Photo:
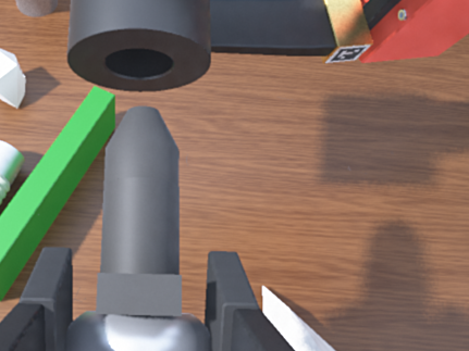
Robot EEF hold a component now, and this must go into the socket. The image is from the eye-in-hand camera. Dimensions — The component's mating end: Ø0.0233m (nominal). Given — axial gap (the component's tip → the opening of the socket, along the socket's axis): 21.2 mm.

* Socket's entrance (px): (138, 65)
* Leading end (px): (143, 111)
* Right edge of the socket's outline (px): (172, 65)
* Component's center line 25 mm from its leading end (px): (141, 187)
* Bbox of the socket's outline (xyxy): [104, 49, 172, 79]
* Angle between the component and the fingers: 60°
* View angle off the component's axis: 69°
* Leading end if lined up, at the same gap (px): (137, 121)
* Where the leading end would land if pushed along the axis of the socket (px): (144, 52)
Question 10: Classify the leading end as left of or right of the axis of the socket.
Right
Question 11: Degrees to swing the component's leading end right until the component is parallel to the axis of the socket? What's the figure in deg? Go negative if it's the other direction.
0
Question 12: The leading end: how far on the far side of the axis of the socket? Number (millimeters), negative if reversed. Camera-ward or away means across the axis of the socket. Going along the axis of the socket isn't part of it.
-9.9
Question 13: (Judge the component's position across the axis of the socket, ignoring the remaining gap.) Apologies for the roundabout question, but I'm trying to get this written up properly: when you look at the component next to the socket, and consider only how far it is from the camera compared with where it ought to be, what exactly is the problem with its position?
It's too close to the camera
